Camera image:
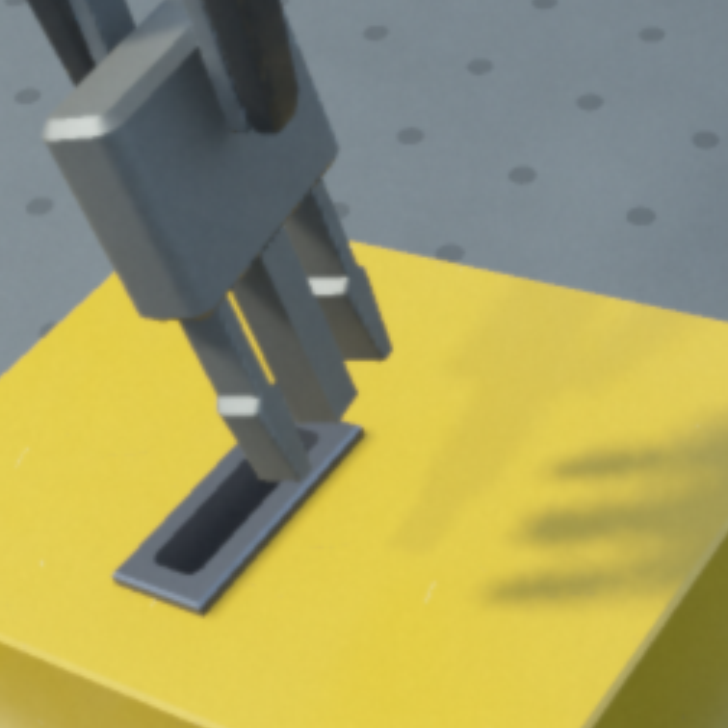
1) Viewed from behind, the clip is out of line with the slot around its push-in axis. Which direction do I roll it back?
Clockwise
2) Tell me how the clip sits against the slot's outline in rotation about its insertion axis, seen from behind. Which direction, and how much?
Counterclockwise, 10 degrees
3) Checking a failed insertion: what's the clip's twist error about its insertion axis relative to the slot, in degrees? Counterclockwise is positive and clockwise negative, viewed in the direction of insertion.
10°
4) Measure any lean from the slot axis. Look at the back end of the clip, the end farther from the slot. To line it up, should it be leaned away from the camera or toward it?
Toward it
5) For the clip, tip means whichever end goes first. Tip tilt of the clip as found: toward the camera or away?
As found, the tip is tilted 5° toward the camera.
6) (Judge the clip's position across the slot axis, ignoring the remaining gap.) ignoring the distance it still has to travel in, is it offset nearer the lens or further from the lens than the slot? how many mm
nearer the lens, 14.2 mm
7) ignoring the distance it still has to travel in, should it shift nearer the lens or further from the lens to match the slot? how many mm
further from the lens, 14.2 mm
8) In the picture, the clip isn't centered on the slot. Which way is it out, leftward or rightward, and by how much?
Rightward, 11.6 mm
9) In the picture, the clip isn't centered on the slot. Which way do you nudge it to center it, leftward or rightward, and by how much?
Leftward, 11.6 mm
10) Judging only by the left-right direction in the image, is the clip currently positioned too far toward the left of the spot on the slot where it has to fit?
No
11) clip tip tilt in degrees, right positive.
4
